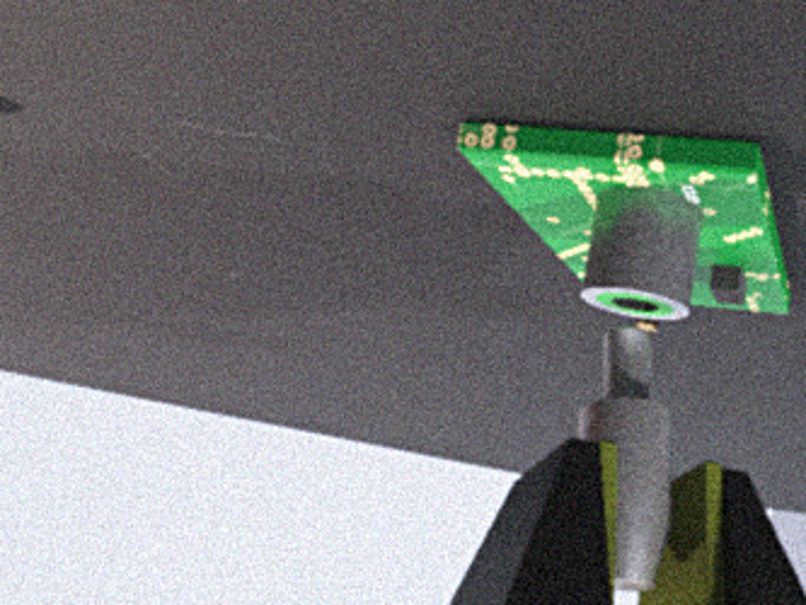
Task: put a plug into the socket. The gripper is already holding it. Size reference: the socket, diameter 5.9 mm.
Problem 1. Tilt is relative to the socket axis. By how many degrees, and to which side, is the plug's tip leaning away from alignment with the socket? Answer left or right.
7 degrees, left

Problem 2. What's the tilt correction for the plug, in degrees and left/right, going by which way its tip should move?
7° right

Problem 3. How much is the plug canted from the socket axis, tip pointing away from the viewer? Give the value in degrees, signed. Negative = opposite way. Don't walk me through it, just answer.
16

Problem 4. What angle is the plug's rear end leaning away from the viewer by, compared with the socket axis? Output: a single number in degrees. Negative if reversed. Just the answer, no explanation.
-16
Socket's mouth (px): (635, 304)
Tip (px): (626, 332)
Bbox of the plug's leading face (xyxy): [611, 325, 642, 340]
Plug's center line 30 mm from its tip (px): (623, 574)
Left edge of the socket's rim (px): (610, 300)
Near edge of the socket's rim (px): (636, 298)
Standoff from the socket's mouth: 3 mm
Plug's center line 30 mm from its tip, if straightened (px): (587, 577)
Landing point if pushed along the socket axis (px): (631, 305)
